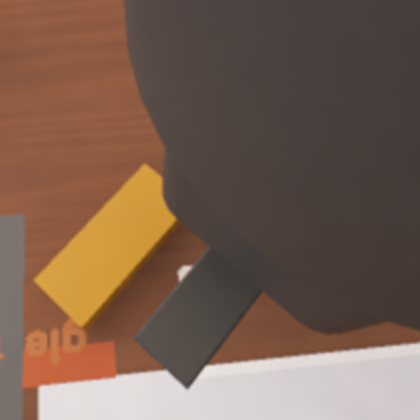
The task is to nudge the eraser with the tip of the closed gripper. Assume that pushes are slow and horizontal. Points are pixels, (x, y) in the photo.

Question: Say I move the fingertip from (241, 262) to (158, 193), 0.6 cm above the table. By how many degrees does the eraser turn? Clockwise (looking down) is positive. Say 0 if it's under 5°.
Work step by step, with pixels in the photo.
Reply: In the photo, it goes mostly left.
The center of mass is at (116, 244).
The push's line passes above the center of mass.
Pushing left, above the center of mass, turns it counterclockwise.
Answer: -25
